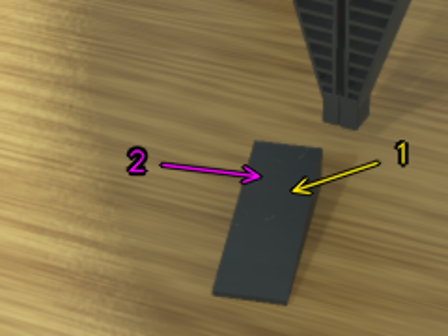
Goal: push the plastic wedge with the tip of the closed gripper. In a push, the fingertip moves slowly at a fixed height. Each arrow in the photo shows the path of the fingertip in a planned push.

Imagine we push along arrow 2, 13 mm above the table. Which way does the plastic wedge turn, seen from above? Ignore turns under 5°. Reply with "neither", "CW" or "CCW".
CW
